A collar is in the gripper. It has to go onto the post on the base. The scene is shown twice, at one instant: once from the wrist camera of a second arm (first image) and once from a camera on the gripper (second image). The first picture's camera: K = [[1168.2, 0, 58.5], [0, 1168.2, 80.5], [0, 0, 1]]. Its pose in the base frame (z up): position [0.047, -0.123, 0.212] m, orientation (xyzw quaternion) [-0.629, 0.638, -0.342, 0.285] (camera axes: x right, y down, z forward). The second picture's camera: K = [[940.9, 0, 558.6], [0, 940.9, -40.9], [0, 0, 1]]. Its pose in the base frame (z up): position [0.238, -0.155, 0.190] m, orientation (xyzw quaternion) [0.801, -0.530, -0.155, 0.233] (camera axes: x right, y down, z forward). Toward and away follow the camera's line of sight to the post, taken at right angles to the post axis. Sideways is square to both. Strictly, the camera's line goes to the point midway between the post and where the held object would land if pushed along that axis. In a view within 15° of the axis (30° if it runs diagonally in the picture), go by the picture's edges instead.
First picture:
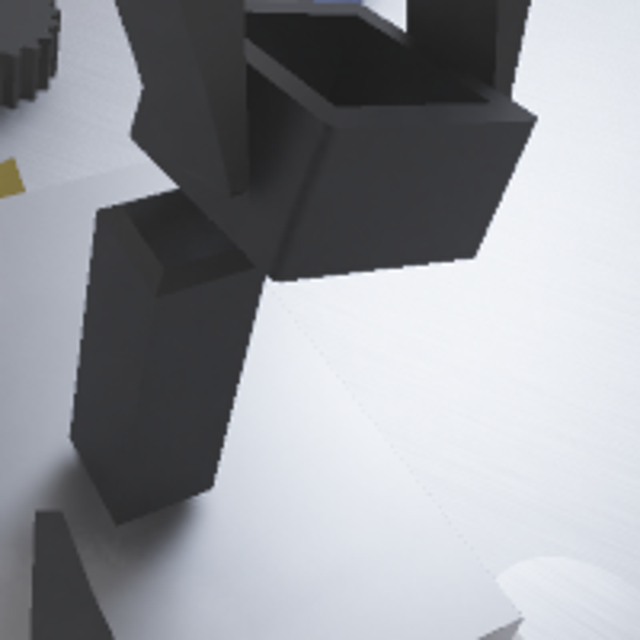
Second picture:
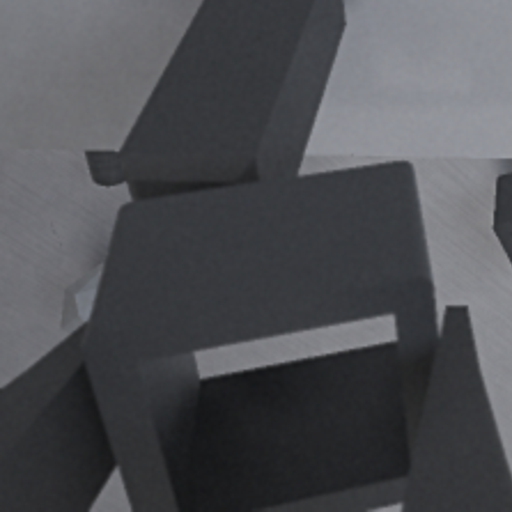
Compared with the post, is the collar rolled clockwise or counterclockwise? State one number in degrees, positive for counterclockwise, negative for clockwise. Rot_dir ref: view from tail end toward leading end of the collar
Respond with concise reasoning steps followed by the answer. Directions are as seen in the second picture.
Across its leading end, its midline runs from [144, 312] to [423, 262]
Matched to the post, that would run from [143, 310] to [423, 264]
So it's rolled about 1° counterclockwise
Answer: 1

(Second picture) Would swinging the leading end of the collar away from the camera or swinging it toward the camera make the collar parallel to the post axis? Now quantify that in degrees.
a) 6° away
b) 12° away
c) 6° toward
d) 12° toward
d
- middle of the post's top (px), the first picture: [183, 224]
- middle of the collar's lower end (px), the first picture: [297, 195]
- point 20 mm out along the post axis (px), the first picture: [207, 90]
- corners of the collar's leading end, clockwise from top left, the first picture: [123, 133], [315, 126], [481, 260], [272, 285]
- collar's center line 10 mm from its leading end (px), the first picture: [324, 120]
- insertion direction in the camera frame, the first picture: [-0.07, 0.79, 0.60]
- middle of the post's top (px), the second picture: [193, 216]
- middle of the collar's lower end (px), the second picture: [288, 287]
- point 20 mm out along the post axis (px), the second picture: [124, 376]
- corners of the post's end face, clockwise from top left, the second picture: [132, 180], [234, 182], [250, 250], [153, 249]
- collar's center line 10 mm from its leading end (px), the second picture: [286, 357]
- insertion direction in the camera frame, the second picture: [0.00, -0.54, 0.84]
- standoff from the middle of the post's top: 5.4 mm
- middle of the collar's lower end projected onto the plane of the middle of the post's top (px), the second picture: [299, 248]
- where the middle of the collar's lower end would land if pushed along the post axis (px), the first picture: [288, 228]

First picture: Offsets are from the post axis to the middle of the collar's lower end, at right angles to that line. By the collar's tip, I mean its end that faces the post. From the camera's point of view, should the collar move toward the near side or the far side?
Toward the near side.

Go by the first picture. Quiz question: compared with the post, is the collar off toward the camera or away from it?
Away from it

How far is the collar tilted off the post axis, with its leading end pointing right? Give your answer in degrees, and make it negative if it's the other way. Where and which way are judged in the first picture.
-6

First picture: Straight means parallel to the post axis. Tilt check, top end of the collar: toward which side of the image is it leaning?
Right
